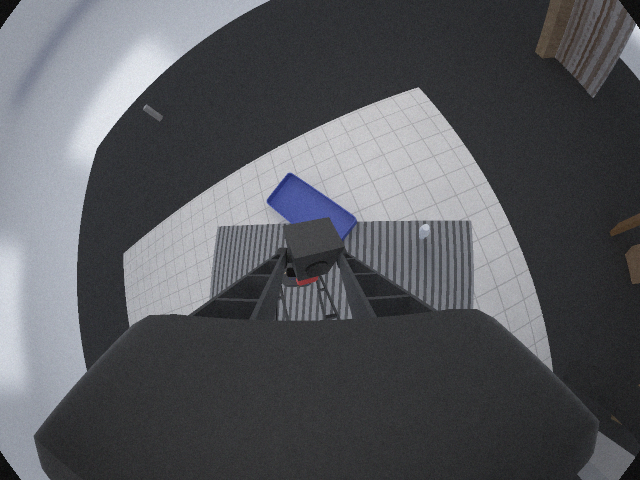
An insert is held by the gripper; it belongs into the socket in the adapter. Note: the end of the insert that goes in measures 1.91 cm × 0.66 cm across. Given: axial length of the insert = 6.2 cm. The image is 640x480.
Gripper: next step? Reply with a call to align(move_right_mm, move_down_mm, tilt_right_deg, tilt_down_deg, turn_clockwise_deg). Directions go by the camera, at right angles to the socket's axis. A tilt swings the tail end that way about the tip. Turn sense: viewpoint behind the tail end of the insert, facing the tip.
align(-8.8, -9.9, -2, 26, 16)

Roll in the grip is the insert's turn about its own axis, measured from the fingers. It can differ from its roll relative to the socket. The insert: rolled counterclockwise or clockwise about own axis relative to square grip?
counterclockwise

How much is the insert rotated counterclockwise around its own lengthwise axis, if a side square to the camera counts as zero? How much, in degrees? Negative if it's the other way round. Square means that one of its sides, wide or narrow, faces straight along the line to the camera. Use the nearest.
+26
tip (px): (306, 280)
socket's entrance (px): (297, 272)
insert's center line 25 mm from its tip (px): (308, 265)
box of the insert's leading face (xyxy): [297, 276, 316, 285]
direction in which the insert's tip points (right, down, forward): [-0.11, 0.64, 0.76]
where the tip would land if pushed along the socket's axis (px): (306, 282)
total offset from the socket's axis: 13.2 mm
